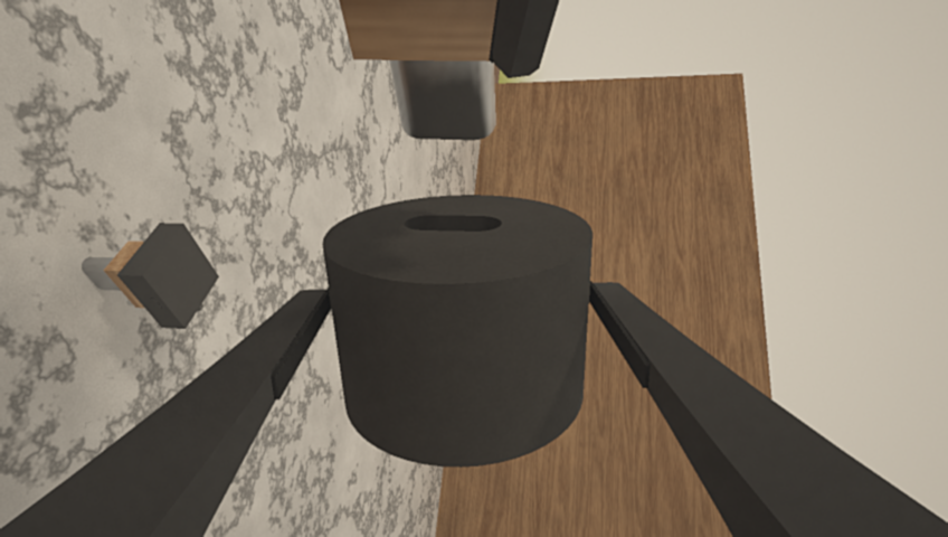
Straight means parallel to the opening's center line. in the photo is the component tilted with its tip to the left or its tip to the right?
right
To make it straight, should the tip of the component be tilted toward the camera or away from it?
The tip should be tilted 28° toward the camera.
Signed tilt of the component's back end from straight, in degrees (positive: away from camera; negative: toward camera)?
-28°
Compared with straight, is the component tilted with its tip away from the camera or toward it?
It's tilted with its tip away from the camera.
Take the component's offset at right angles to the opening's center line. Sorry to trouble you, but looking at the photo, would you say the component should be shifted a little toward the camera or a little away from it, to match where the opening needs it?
away
